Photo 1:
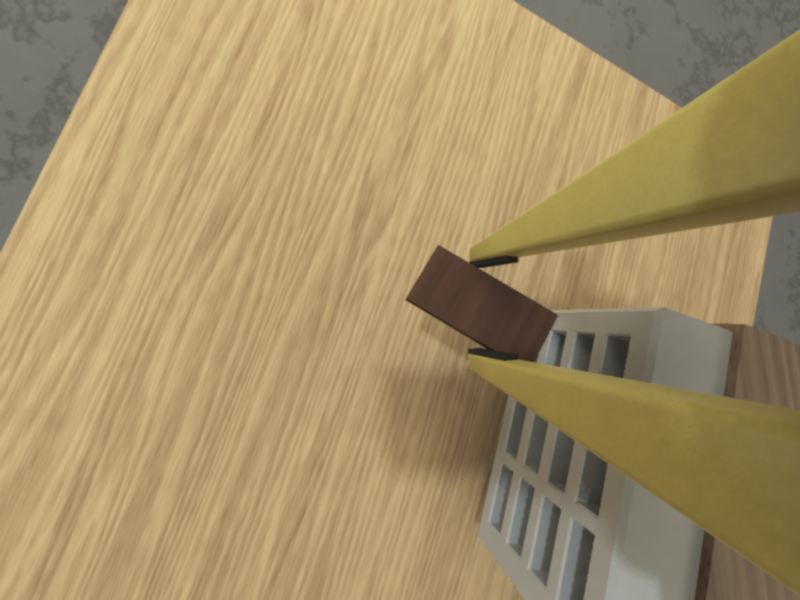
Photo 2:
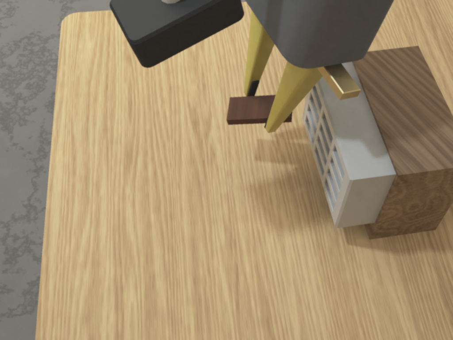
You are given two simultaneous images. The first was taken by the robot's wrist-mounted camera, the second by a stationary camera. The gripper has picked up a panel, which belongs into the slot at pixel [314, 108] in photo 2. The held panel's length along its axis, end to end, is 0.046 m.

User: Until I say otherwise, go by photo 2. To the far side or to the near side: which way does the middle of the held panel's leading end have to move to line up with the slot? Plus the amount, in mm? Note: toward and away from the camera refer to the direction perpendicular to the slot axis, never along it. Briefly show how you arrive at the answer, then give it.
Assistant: Photo 2: leading end at [292, 107], slot at [314, 108]
Photo 1: leading end at [540, 342], slot at [578, 366]
Let g be the gap along the axis, d the offset away from photo 2's camera, and s the offset downward in photo 2
s ≈ -2.1 mm
In photo 2 it looks 15.2 mm out along the axis: 0.97 g + 0.25 d = 15.2
In photo 1 it looks -4.1 mm across the axis (down is positive): -0.57 d + 0.82 s = -4.1
Solving: g = 14.6 mm, d = 4.2 mm
Final answer: near side, 4.2 mm
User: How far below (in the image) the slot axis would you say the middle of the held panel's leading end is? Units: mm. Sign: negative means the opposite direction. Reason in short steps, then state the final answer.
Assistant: Leading end at [292, 107], slot at [314, 108]
Gap along the axis ≈ 14.6 mm
Pushed straight in, it lands at [312, 105]
Its miss has a component of 3.0 px toward the top of the picture
Scale that way ≈ 1.43 px/mm
Offset = 3.0 / 1.43 = 2.1 mm
Final answer: -2.1
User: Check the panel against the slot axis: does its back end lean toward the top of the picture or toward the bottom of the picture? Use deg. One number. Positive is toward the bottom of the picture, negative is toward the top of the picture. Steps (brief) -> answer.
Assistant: Leading end at [292, 107]
30 mm back along its center line: [250, 109]
If it were straight, that would be at [250, 113]
The difference has a component of 3.1 px toward the top of the picture
At about 1.42 px/mm, that's 3.1 / 1.42 = 2.2 mm
Its back end leans asin(2.2 / 30) = 4° that way, so its leading end points toward the bottom of the picture
Final answer: -4
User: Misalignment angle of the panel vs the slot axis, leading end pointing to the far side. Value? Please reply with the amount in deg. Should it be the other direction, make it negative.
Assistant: -20
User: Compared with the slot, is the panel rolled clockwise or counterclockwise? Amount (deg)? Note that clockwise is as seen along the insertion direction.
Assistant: 0 degrees
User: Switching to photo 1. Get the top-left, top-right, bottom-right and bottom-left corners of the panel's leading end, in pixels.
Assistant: [550, 316], [558, 315], [529, 371], [522, 370]
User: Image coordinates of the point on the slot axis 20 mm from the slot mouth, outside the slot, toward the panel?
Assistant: [527, 352]
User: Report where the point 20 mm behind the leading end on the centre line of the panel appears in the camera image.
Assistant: [487, 311]
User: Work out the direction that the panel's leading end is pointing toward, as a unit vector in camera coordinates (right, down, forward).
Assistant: [0.86, 0.51, -0.03]
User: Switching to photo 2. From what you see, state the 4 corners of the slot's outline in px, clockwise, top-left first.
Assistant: [310, 92], [318, 117], [317, 124], [309, 99]
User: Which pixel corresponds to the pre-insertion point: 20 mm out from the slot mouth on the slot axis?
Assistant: [286, 111]
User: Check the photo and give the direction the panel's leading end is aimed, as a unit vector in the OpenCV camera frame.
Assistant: [0.97, -0.02, -0.25]
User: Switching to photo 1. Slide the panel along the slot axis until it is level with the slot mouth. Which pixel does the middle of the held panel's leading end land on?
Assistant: [576, 353]
